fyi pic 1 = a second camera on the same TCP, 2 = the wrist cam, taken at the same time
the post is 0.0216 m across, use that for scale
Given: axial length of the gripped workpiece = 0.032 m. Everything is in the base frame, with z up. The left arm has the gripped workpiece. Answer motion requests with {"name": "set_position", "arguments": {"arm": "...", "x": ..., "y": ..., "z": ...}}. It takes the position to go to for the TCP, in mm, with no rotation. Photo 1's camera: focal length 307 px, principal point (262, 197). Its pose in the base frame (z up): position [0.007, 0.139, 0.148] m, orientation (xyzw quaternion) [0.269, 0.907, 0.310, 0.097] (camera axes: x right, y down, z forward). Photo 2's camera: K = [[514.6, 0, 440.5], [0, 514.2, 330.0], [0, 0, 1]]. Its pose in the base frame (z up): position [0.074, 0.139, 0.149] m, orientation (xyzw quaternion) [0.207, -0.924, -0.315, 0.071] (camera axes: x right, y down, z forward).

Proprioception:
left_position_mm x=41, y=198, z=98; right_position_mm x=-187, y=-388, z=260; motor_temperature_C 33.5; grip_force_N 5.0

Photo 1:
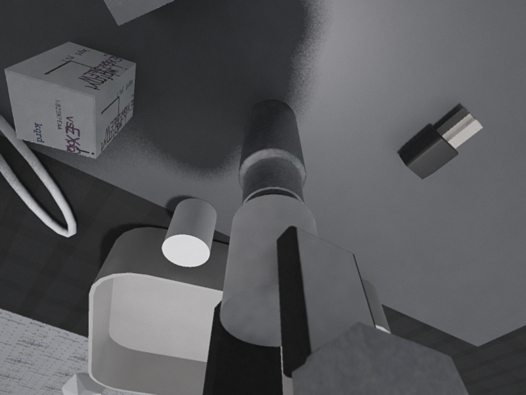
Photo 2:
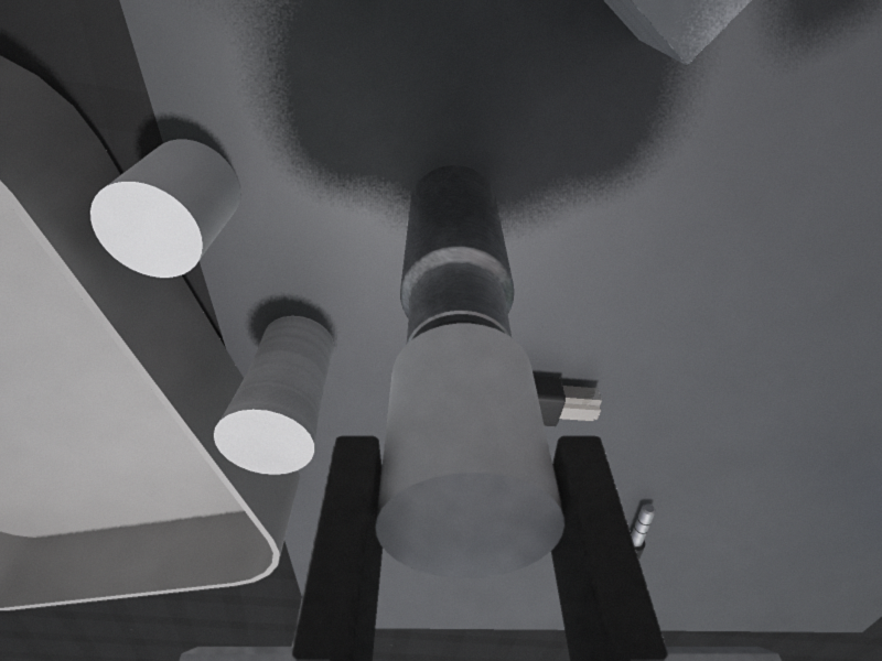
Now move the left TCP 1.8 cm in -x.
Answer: {"name": "set_position", "arguments": {"arm": "left", "x": 23, "y": 198, "z": 98}}
